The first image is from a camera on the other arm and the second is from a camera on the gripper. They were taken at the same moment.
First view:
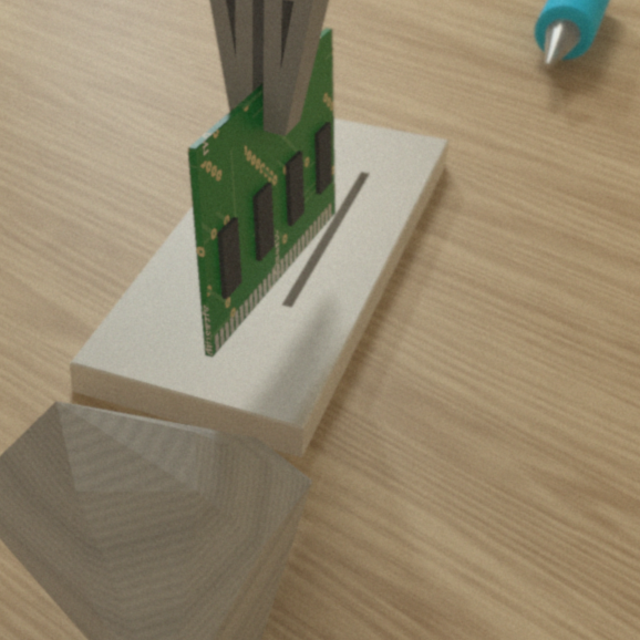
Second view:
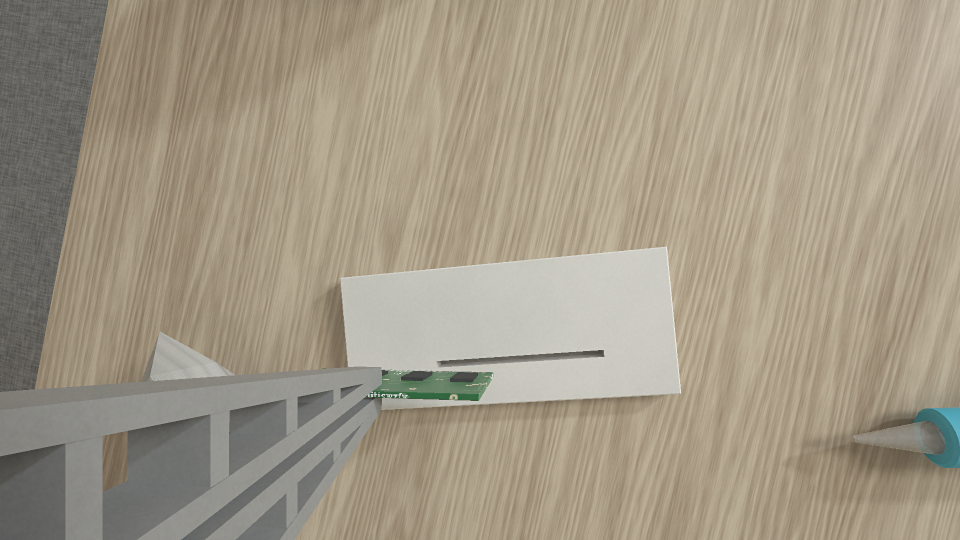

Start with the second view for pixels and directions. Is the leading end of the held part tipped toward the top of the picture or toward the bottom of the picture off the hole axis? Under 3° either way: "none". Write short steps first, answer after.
Leading end at (407, 372)
20 mm back along its center line: (389, 381)
If it were straight, that would be at (386, 387)
The difference has a component of 6.2 px toward the top of the picture
At about 3.47 px/mm, that's 6.2 / 3.47 = 1.8 mm
Its rear end leans asin(1.8 / 20) = 5° that way, so its leading end points toward the bottom of the picture
Final answer: down

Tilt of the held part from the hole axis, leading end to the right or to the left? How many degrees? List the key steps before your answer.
Leading end at (407, 372)
20 mm back along its center line: (389, 381)
If it were straight, that would be at (386, 387)
The difference has a component of 2.3 px to the right
At about 3.34 px/mm, that's 2.3 / 3.34 = 0.7 mm
Its rear end leans asin(0.7 / 20) = 2° that way, so its leading end points to the left
Final answer: left, 2°

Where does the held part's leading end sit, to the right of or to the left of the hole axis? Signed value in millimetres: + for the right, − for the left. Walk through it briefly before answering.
Leading end at (407, 372), hole at (518, 359)
Gap along the axis ≈ 12.0 mm
Pushed straight in, it lands at (417, 365)
Its miss has a component of 101.2 px to the left
Scale that way ≈ 2.82 px/mm
Offset = 101.2 / 2.82 = 35.9 mm
Final answer: -35.9

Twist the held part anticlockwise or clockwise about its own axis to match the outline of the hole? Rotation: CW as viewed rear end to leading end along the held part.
anticlockwise

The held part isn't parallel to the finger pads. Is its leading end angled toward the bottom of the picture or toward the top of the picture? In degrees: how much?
down, 5°

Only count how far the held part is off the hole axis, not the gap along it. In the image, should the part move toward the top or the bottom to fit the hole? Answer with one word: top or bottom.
top

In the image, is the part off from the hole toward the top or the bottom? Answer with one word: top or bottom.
bottom
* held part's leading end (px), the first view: (275, 279)
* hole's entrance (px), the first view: (329, 234)
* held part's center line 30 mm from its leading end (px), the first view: (269, 143)
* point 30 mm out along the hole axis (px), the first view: (336, 117)
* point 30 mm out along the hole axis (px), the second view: (511, 378)
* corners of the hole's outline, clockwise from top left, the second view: (436, 361), (603, 349), (603, 356), (437, 367)
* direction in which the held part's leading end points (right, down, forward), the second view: [0.11, 0.09, 0.99]
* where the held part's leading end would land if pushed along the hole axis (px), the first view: (274, 326)
